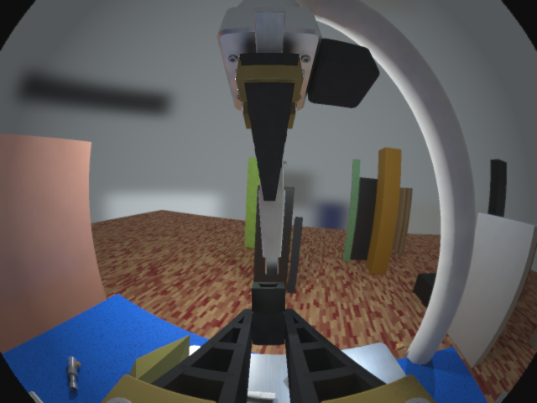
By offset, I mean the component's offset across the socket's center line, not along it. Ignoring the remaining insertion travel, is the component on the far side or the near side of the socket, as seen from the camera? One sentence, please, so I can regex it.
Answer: It is on the far side.
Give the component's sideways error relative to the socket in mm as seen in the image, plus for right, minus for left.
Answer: +1.3 mm
